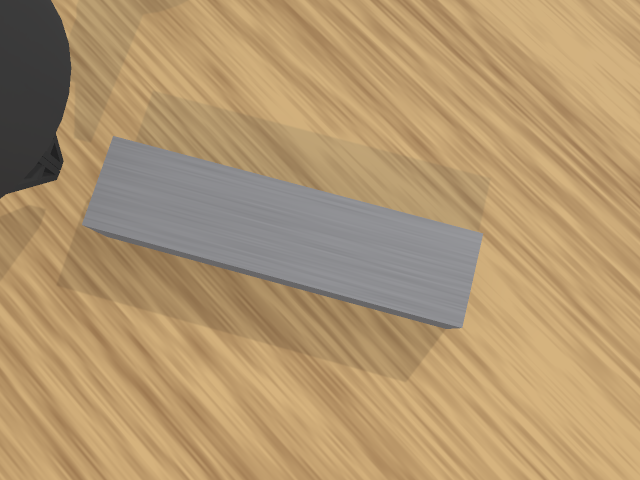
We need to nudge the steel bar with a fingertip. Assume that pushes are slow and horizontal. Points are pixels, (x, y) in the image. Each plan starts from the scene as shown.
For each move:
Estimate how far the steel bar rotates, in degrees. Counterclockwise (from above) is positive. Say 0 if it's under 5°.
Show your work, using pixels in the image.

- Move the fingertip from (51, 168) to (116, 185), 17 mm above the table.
Center of mass: (284, 235)
Looking along the push, its line passes 1 mm left of the center of mass.
That leaves almost no lever to turn it.
Answer: 0

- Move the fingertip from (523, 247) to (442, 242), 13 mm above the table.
Center of mass: (284, 235)
Looking along the push, its line passes 1 mm right of the center of mass.
That leaves almost no lever to turn it.
Answer: 0

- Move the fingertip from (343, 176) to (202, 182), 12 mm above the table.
Center of mass: (284, 235)
Looking along the push, its line passes 21 mm right of the center of mass.
Pushing on the right turns it counterclockwise.
Answer: 8

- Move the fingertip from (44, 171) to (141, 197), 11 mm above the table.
Center of mass: (284, 235)
The line of the push goes through the center of mass.
That leaves almost no lever to turn it.
Answer: 0
